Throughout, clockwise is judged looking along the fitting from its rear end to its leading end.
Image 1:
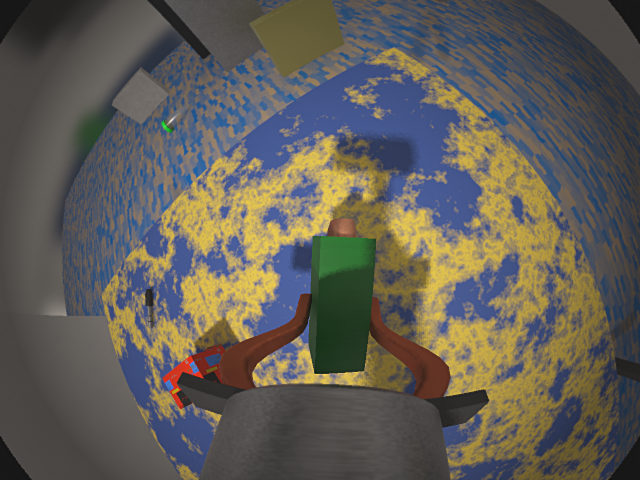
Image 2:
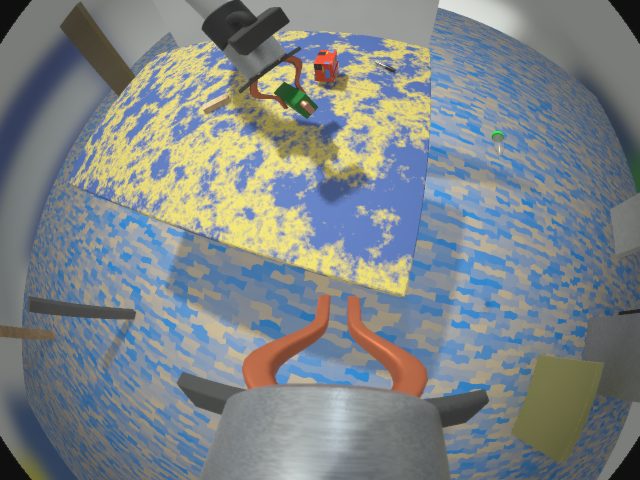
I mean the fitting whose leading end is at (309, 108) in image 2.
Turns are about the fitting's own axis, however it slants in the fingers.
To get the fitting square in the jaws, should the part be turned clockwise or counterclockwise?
counterclockwise
